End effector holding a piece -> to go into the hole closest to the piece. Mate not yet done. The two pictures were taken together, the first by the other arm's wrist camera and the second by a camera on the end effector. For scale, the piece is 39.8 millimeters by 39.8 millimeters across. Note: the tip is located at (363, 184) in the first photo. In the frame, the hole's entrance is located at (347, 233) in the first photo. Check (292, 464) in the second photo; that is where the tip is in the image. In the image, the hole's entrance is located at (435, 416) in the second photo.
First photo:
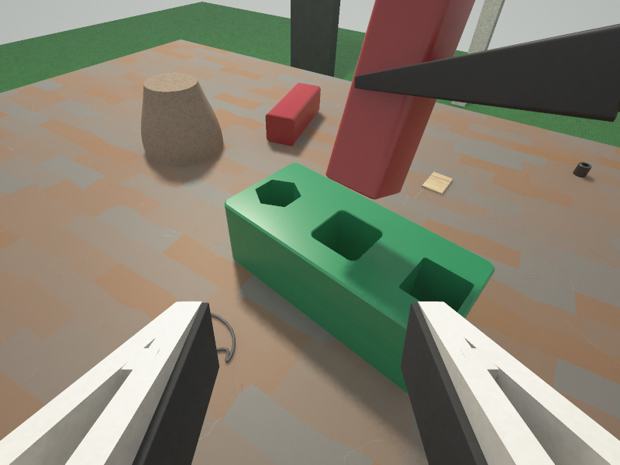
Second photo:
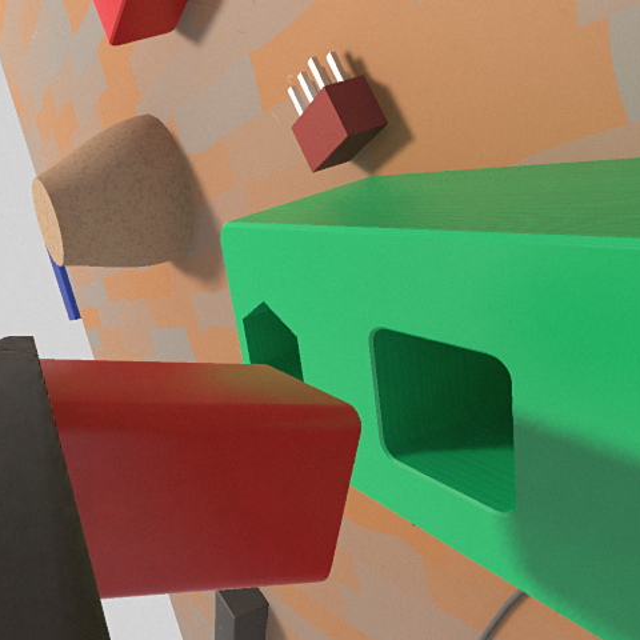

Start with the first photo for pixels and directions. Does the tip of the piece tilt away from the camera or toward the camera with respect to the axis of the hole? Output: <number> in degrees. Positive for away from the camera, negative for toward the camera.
-19

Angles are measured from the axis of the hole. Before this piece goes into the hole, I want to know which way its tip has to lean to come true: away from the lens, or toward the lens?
Away from the lens

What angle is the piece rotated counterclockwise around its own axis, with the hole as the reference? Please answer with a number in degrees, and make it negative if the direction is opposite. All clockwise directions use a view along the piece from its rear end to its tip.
-1

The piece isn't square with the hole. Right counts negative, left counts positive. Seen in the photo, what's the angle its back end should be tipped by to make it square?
9°

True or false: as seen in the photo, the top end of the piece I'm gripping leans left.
False

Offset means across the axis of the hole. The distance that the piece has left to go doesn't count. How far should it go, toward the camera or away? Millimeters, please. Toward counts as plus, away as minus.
+2.6 mm

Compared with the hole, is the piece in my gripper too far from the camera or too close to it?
It's too far from the camera.
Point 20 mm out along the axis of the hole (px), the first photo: (350, 212)
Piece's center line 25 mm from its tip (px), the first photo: (375, 147)
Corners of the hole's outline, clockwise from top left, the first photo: (308, 234), (342, 208), (385, 232), (353, 262)
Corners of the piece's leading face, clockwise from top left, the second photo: (262, 365), (365, 414), (328, 582), (239, 500)
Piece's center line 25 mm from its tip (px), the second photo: (193, 466)
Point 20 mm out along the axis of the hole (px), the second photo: (368, 443)
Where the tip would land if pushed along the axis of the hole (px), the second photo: (444, 402)
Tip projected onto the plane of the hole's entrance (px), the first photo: (354, 232)
